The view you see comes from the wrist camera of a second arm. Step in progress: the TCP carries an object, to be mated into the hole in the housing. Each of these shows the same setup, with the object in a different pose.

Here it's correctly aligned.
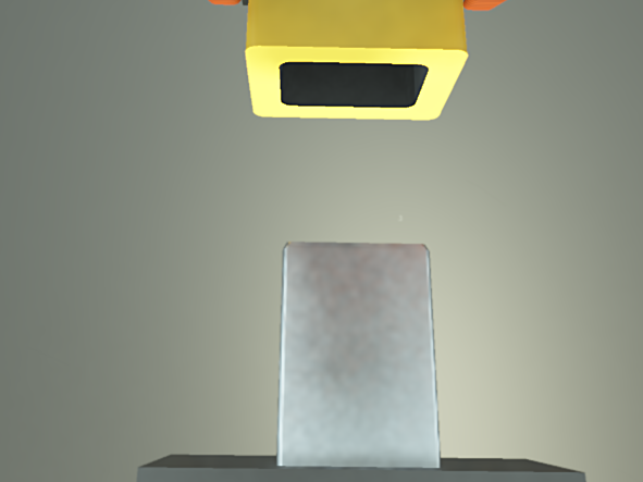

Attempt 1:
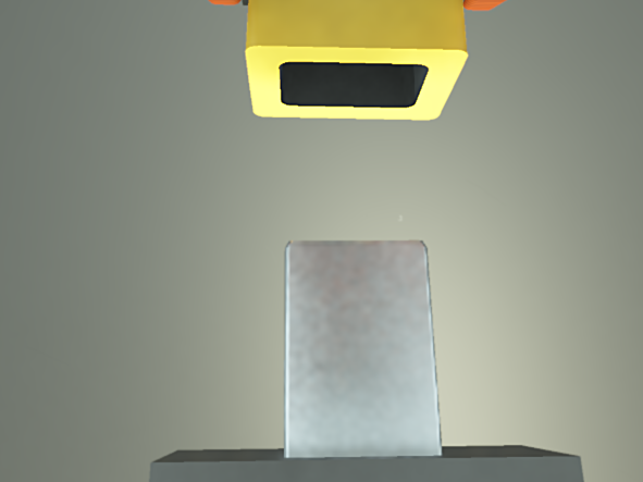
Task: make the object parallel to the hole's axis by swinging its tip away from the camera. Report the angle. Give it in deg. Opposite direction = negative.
0
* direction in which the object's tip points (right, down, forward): [-0.01, -0.92, 0.39]
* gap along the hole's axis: 19.7 mm

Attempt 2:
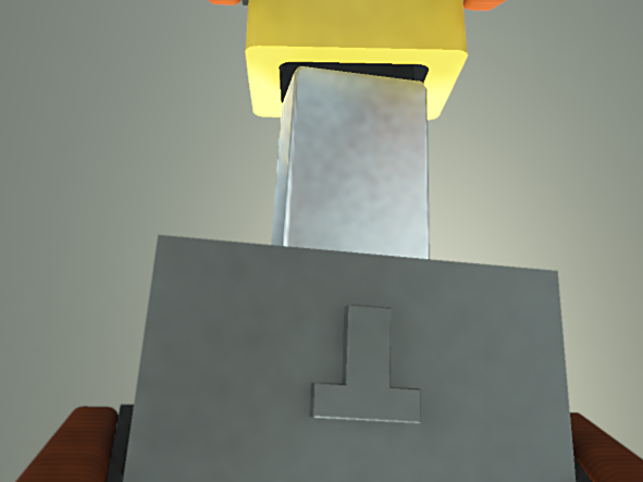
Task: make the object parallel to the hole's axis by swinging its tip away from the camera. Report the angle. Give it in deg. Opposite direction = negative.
0
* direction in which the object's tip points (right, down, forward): [0.05, -0.91, 0.40]
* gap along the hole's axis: 1.7 mm

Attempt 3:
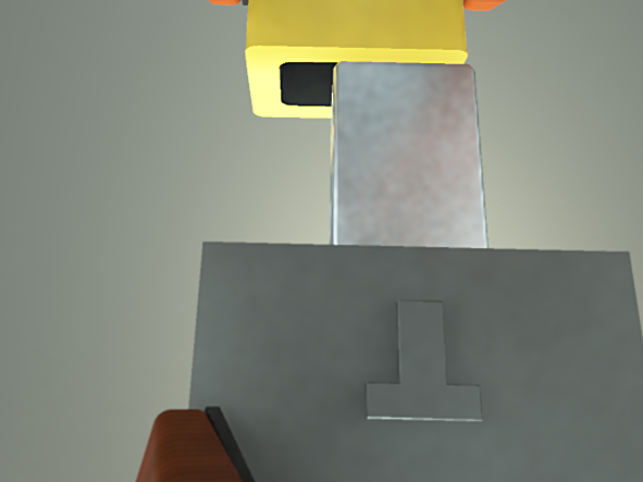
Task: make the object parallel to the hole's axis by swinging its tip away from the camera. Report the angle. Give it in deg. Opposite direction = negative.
0
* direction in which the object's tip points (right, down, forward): [0.02, -0.92, 0.40]
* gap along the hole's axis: 1.6 mm

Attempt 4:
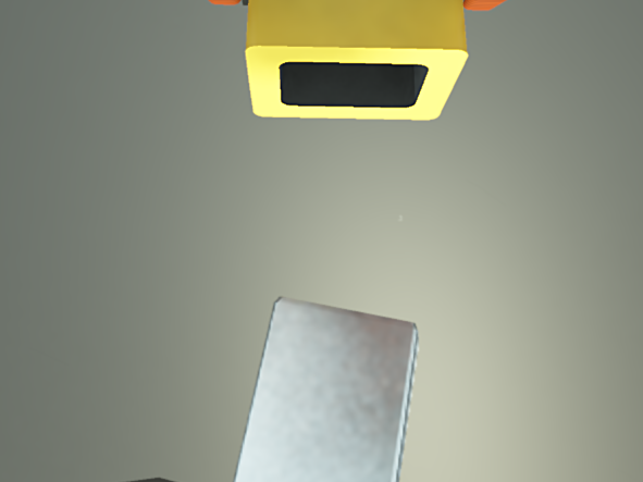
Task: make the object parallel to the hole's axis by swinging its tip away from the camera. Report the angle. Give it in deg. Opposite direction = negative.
-1
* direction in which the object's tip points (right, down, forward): [0.21, -0.89, 0.40]
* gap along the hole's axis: 27.1 mm

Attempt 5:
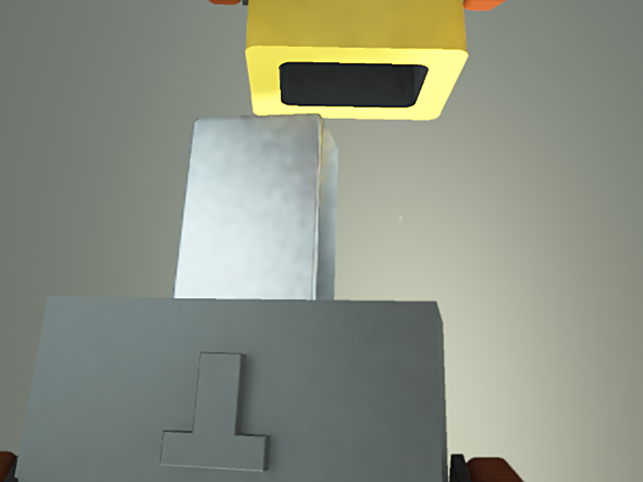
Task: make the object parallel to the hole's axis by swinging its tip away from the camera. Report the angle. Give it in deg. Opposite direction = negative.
0
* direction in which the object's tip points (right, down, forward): [0.04, -0.92, 0.40]
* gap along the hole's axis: 5.8 mm

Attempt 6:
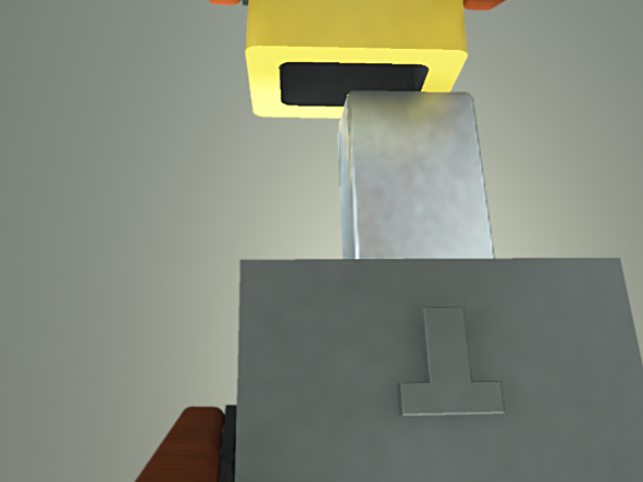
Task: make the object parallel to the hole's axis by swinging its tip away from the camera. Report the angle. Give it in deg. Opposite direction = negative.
-2
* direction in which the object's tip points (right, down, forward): [-0.02, -0.90, 0.43]
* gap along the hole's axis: 1.7 mm
